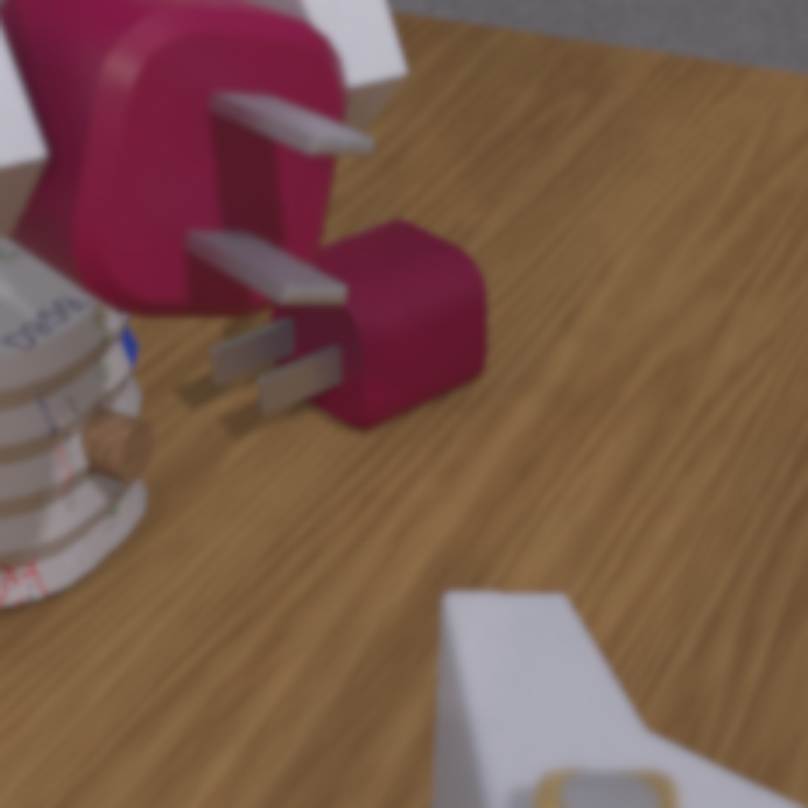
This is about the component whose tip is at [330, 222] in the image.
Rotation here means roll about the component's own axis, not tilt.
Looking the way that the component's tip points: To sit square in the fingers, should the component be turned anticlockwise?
no
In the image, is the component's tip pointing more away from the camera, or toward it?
toward
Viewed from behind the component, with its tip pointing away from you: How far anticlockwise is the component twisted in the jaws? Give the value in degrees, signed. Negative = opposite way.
17
